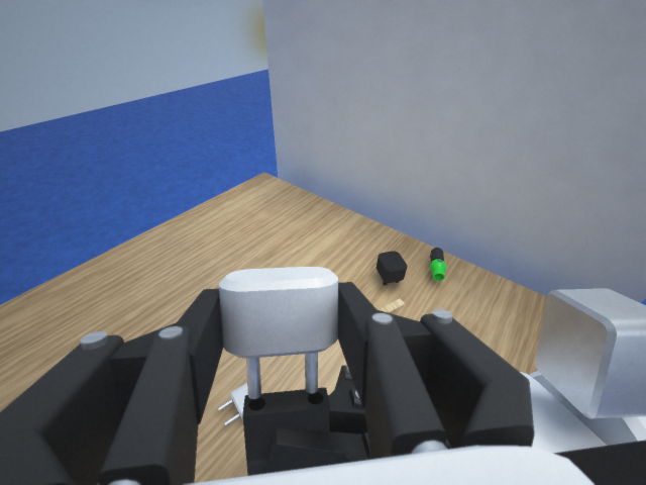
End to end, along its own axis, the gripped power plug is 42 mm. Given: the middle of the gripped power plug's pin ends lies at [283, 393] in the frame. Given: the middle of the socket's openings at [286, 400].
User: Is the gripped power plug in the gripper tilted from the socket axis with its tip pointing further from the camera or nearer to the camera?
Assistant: nearer

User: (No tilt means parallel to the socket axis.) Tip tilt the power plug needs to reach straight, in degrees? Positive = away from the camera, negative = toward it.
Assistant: +7°

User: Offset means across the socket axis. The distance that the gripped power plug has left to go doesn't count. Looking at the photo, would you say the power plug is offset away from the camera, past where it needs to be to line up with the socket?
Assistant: Yes

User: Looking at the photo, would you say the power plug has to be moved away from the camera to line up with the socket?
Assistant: No

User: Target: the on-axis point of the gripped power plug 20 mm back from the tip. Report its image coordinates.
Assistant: [281, 338]

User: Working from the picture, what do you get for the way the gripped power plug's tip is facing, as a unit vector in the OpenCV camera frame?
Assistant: [0.00, 0.98, 0.19]

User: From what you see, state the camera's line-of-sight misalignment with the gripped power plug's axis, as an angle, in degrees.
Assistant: 54

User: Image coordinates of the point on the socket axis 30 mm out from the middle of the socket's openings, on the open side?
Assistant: [284, 321]

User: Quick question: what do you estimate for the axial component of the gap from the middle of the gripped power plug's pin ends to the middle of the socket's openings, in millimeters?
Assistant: 0.6

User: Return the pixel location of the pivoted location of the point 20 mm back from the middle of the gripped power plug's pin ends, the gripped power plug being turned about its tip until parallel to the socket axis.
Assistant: [282, 342]

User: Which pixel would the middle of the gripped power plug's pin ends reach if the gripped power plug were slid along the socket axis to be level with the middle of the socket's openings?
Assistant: [283, 394]

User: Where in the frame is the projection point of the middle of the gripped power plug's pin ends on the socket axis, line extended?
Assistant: [286, 399]

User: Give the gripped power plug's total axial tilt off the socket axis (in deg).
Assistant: 7
